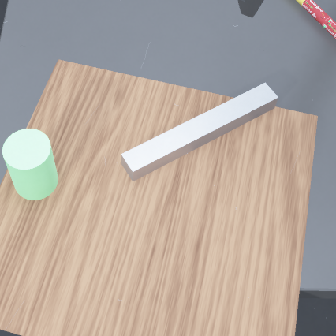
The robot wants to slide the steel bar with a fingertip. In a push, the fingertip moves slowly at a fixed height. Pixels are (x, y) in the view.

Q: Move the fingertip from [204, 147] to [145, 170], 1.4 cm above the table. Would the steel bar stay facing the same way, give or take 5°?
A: Yes.
